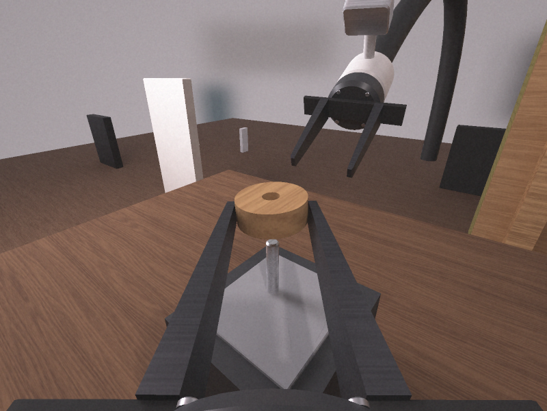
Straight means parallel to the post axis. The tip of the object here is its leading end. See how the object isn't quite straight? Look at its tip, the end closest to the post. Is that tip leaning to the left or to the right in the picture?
Right
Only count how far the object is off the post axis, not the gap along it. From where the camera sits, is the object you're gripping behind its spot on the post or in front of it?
In front
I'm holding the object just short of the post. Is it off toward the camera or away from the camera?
It's off toward the camera.
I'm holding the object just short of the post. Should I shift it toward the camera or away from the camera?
I should shift it away from the camera.
